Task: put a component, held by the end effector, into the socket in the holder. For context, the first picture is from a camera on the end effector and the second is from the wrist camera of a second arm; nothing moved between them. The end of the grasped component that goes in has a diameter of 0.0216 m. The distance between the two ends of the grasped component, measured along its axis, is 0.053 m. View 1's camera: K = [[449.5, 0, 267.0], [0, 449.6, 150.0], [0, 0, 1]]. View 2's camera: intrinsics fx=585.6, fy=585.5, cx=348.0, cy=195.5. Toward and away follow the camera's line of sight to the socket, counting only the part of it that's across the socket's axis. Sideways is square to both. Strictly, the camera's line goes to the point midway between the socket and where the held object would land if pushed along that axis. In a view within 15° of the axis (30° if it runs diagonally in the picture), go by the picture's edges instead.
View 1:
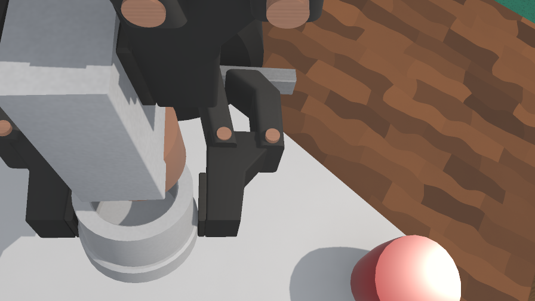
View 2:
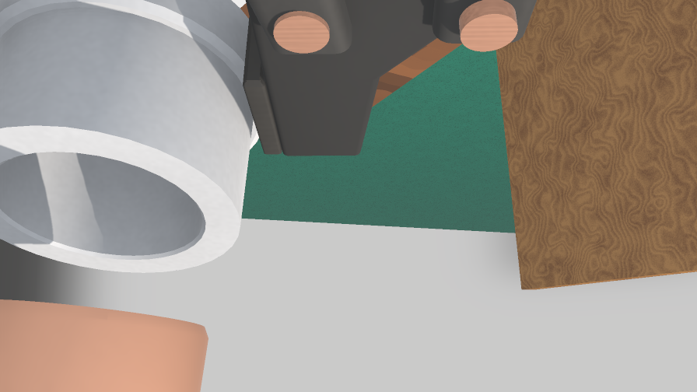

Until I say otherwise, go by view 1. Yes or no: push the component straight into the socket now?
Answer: No. Tilt the component's tail end 8° right and 13° to the far side, pivoting on its tip. Shift the component 2.9 mm left. Then slide it straight in.
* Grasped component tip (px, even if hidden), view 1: (141,159)
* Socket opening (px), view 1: (134,187)
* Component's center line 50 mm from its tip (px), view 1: (70,27)
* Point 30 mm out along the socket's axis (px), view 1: (119,109)
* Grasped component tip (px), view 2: (98,316)
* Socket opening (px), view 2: (100,213)
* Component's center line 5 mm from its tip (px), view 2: (87,369)
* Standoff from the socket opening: 11.9 mm
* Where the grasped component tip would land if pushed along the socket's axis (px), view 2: (124,211)
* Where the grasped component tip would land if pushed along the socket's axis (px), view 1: (145,186)
